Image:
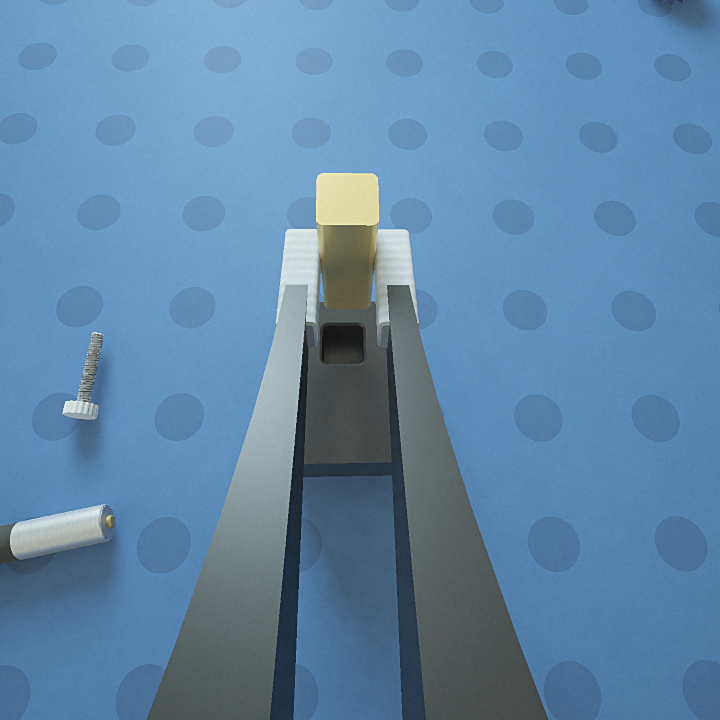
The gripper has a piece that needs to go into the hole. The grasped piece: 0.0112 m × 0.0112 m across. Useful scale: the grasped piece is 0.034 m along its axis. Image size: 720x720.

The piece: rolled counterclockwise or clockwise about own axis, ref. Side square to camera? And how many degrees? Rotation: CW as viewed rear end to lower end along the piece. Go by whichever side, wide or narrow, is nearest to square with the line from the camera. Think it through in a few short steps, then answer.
Across its lower end, its midline runs from [324, 287] to [370, 288]
Square to the camera, that would run from [324, 287] to [370, 288]
So it's rolled about 0°
So: 0°

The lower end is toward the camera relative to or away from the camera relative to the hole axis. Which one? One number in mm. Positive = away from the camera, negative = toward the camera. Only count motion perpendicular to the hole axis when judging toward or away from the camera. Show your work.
Lower end at [347, 287], hole at [342, 343]
Gap along the axis ≈ 24.1 mm
Pushed straight in, it lands at [347, 327]
Its miss has a component of 15.9 px away from the camera
Scale that way ≈ 3.24 px/mm
Offset = 15.9 / 3.24 = 4.9 mm
So: 4.9

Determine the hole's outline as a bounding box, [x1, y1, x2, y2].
[321, 324, 364, 363]

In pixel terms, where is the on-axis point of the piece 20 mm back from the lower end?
[347, 241]

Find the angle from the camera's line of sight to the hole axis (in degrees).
22

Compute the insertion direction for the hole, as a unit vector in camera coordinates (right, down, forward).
[-0.02, 0.34, 0.94]

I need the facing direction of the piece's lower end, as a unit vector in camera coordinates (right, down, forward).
[-0.02, 0.34, 0.94]
